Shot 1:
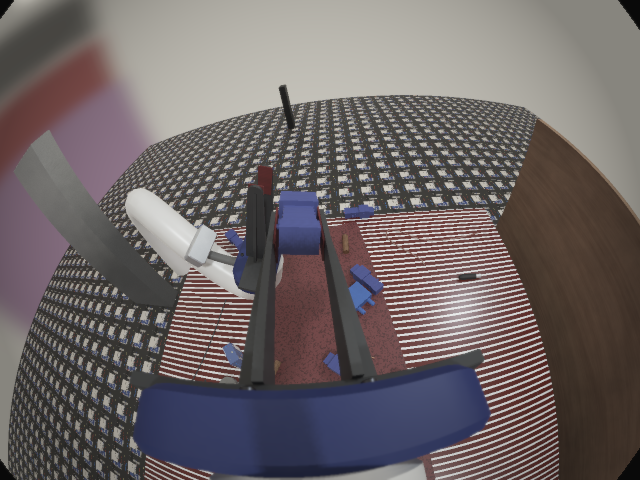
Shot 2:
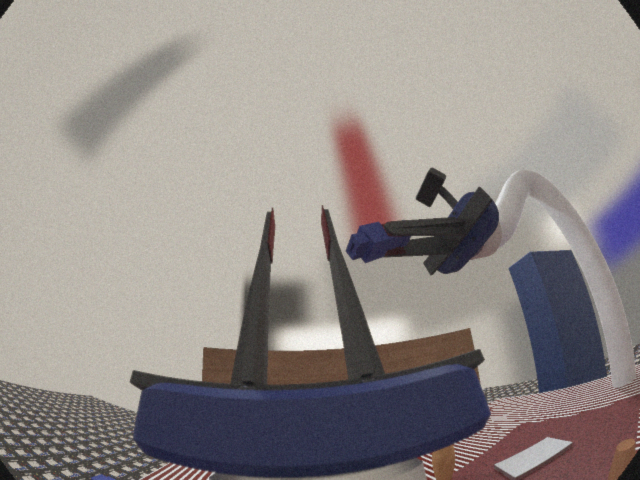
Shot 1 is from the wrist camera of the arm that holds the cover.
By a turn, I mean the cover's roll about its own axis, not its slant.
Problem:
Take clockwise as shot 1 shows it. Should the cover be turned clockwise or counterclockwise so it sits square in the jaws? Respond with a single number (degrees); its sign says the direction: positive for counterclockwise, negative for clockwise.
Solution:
5
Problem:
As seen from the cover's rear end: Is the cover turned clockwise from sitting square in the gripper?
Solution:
yes
